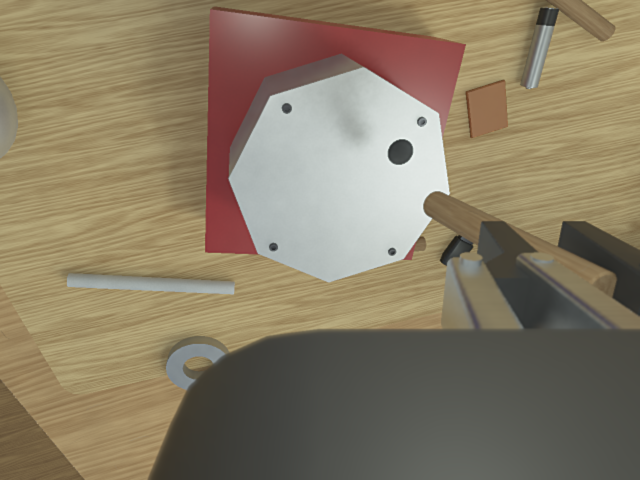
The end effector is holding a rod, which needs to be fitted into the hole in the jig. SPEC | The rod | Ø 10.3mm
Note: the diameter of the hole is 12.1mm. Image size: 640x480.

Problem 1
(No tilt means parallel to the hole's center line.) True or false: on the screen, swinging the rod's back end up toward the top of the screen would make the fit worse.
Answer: True

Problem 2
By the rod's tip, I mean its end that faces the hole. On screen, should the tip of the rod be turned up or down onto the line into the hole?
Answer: up

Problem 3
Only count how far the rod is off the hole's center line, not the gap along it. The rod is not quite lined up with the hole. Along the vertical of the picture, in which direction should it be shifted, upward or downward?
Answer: Upward

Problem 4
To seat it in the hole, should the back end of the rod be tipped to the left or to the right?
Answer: left
